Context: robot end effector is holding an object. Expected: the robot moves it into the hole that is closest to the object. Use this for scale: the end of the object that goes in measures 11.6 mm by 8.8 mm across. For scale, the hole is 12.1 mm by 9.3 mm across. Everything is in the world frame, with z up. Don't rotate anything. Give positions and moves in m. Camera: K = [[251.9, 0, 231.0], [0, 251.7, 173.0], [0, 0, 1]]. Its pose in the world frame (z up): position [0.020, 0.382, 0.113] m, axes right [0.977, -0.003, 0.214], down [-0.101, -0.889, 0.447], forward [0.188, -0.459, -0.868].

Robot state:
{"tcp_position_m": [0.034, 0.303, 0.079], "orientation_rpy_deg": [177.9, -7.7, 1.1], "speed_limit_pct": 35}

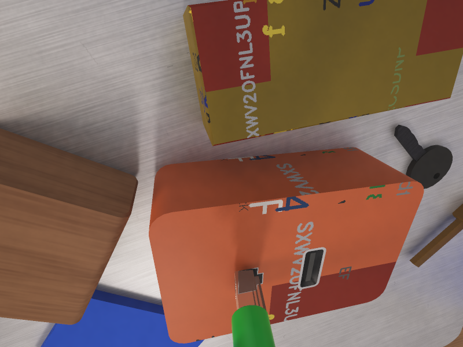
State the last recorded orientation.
[177.9, -7.7, 1.1]
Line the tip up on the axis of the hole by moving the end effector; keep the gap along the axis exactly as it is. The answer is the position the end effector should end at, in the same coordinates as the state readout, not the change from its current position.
[0.036, 0.300, 0.079]
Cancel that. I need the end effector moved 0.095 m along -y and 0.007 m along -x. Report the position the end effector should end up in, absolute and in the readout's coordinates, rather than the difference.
[0.027, 0.208, 0.079]
